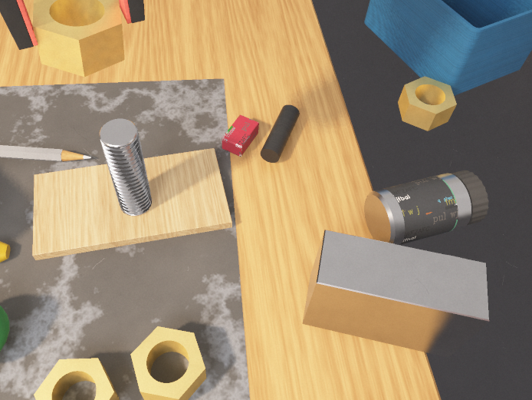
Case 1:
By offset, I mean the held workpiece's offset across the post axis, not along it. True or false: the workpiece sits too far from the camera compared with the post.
False
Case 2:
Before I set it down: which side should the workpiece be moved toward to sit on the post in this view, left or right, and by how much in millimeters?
Right, 6.6 millimeters
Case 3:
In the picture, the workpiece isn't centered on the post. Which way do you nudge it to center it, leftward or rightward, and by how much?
Rightward, 6.6 mm
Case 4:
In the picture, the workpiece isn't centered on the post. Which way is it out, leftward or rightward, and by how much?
Leftward, 6.6 mm
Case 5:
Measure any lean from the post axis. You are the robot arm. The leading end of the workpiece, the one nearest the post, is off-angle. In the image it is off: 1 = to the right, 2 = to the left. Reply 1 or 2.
2
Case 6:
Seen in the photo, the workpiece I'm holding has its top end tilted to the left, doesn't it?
No
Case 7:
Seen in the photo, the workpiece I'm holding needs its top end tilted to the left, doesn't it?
Yes
